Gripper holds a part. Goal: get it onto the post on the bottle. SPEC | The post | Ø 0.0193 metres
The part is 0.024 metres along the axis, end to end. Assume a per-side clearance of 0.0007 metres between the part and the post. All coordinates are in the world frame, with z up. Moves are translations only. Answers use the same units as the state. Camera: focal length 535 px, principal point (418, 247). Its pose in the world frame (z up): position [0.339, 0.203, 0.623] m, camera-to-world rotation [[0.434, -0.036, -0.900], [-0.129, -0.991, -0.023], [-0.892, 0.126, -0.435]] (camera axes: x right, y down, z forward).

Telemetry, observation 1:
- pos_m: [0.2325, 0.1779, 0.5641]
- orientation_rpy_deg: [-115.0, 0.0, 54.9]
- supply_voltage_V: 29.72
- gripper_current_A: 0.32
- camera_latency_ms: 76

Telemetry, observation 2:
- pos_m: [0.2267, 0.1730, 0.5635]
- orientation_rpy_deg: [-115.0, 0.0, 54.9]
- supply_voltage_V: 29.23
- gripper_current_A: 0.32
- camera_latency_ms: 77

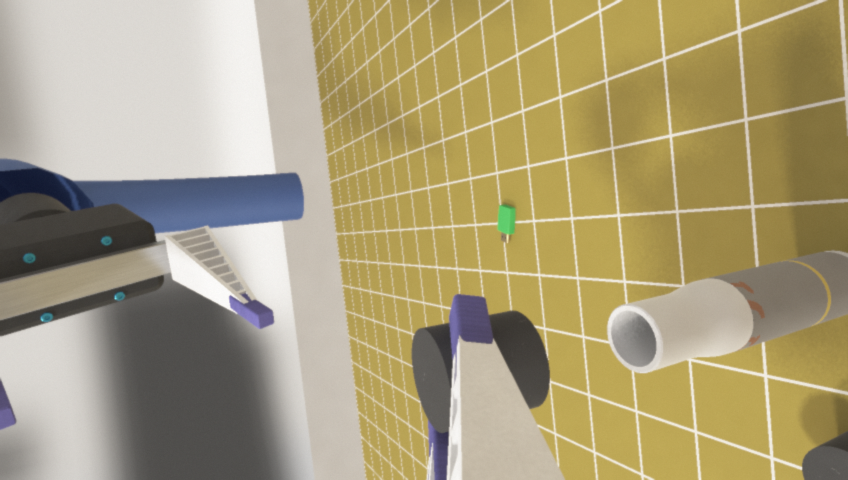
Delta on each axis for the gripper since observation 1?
[-0.0058, -0.0049, -0.0006]
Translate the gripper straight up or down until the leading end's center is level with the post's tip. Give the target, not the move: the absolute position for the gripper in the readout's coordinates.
[0.2267, 0.1730, 0.5242]
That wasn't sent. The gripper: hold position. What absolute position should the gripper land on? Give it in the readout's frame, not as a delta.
[0.2267, 0.1730, 0.5635]
